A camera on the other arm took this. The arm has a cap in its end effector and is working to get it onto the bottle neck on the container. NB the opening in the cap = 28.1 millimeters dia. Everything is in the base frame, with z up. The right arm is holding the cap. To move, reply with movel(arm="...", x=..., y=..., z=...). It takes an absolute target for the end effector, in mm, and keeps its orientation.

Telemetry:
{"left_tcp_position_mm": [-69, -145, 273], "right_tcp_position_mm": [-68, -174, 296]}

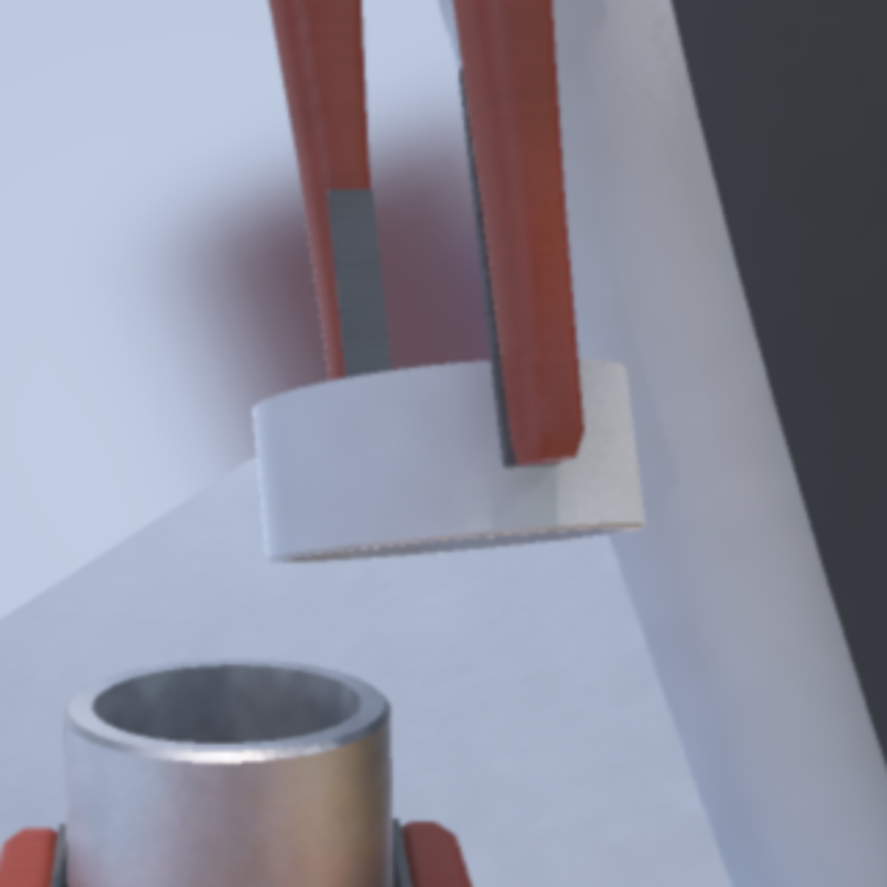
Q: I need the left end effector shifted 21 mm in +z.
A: movel(arm="left", x=-69, y=-145, z=294)
